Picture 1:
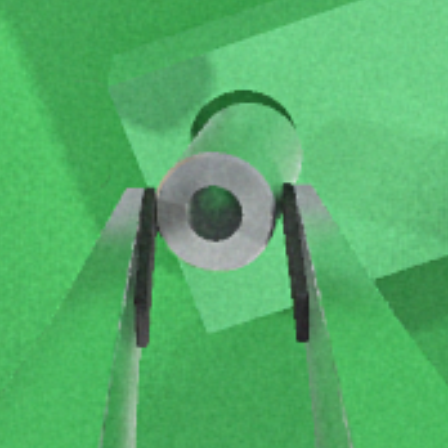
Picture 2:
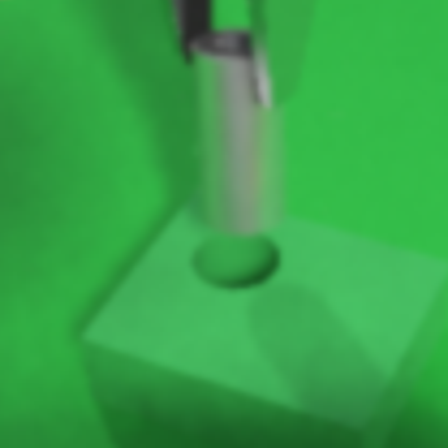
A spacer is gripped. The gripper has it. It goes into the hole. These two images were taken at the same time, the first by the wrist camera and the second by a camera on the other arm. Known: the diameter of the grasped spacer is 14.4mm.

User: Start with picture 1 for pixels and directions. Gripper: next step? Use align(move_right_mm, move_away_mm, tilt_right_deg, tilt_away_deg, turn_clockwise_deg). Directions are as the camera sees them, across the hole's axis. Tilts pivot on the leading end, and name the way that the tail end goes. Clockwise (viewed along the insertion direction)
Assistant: align(-0.7, 1.5, 9, 9, 0)
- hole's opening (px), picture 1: (243, 141)
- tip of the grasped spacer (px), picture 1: (249, 155)
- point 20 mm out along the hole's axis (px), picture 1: (246, 196)
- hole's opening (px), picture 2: (236, 259)
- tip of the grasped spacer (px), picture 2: (243, 214)
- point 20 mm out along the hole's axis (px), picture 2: (232, 165)
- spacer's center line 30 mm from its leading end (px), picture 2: (238, 44)
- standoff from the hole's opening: 9.3 mm
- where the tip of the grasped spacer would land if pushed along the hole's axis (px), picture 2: (245, 256)
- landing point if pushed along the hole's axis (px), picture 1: (247, 131)
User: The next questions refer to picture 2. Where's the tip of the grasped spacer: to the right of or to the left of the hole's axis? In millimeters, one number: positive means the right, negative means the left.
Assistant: 1.5
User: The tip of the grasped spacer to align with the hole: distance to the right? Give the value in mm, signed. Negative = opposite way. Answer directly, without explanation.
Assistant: -1.5
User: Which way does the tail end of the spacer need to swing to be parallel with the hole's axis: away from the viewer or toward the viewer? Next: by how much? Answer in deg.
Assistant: toward, 12°
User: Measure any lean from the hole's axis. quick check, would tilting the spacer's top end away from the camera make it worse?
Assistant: yes
